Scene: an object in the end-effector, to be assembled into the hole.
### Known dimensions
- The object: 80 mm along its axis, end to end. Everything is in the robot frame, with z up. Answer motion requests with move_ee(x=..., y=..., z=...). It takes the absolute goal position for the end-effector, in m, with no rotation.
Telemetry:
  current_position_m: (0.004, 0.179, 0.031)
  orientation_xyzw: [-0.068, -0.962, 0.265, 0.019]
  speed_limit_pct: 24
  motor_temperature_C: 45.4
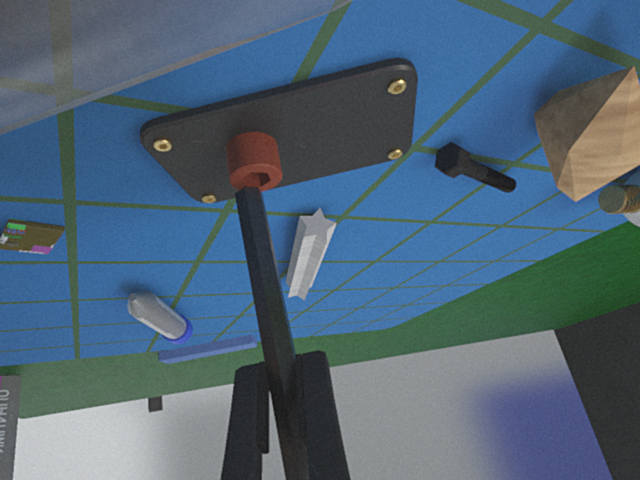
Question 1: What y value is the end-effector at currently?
0.179

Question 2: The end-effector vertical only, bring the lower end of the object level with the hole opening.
move_ee(x=0.004, y=0.179, z=0.029)
